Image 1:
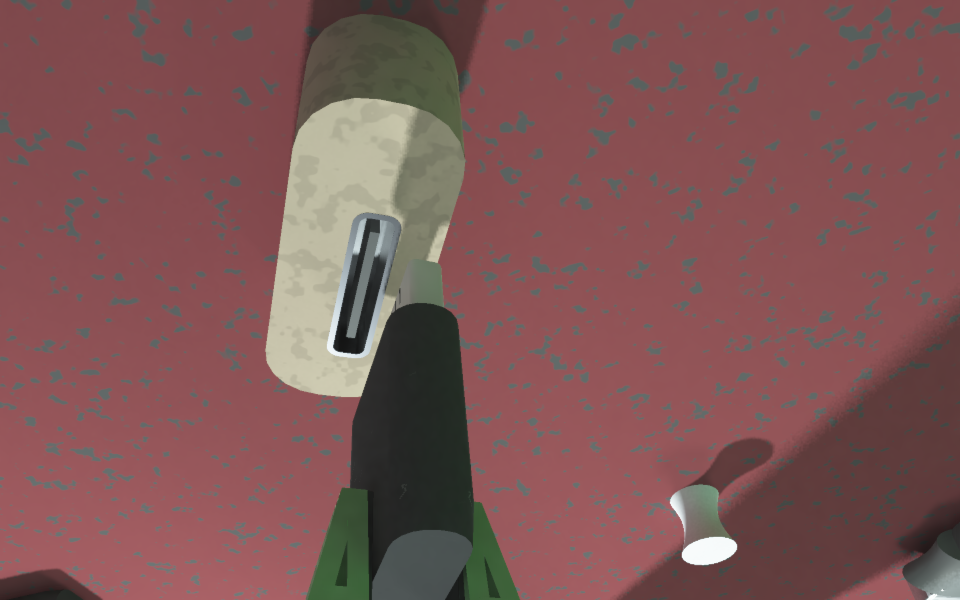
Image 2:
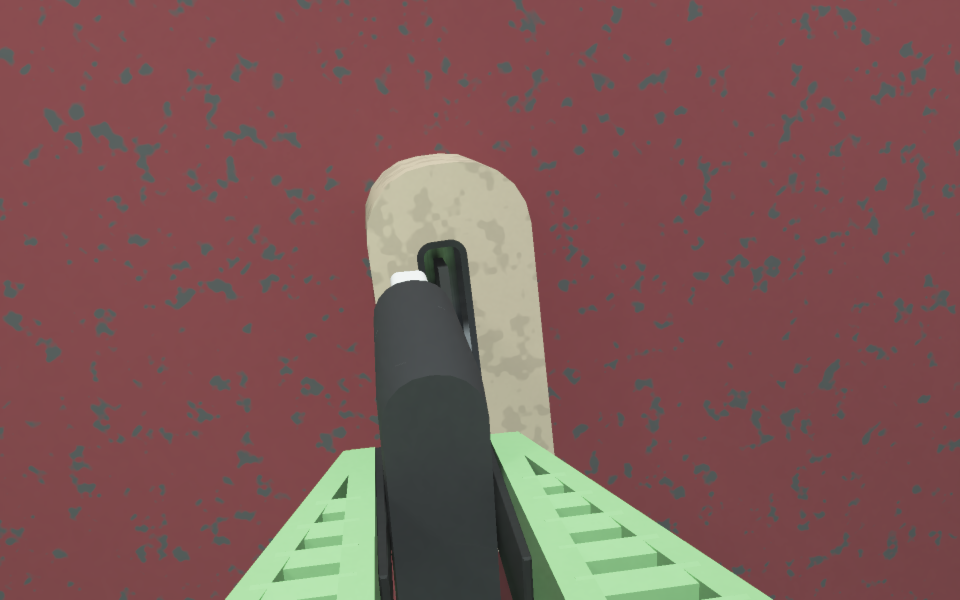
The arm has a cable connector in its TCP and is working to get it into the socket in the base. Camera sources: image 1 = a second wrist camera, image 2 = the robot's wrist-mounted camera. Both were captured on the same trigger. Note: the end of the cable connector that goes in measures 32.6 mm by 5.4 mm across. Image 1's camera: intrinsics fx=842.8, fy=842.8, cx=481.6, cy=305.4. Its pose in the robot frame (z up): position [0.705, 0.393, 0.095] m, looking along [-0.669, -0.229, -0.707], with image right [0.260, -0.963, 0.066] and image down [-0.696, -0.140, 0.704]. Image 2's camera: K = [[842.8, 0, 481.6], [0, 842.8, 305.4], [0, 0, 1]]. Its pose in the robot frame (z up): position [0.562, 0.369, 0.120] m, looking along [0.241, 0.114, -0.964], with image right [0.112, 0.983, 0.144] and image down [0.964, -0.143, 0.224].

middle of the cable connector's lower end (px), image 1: (401, 330)
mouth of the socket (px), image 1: (361, 291)
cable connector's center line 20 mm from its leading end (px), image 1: (403, 423)
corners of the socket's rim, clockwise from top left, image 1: (360, 216), (396, 222), (362, 355), (331, 351)
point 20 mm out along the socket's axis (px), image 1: (357, 377)
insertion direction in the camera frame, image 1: [-0.07, -0.70, 0.71]
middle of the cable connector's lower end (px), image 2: (416, 374)
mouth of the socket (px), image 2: (453, 346)
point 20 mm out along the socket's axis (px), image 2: (469, 384)
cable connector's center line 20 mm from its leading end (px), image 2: (425, 423)
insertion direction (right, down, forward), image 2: [-0.14, -0.22, 0.96]
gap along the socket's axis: 9.1 mm
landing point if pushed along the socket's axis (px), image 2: (412, 357)
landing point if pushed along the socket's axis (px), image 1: (401, 293)

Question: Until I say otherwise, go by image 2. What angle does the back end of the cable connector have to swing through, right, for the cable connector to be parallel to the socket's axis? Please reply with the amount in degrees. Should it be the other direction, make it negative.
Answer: +1

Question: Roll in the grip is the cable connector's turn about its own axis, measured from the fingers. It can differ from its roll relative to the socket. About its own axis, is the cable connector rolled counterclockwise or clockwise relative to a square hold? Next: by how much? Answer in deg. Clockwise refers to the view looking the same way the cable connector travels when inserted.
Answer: 0 degrees

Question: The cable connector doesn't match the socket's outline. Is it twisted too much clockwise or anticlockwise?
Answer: clockwise

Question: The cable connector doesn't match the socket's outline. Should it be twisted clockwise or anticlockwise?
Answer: anticlockwise

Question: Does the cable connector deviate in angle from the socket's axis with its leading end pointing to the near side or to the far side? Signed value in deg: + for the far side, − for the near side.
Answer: -1

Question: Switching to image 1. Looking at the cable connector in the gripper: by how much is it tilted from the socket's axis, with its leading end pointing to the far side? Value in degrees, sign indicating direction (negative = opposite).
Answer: +1
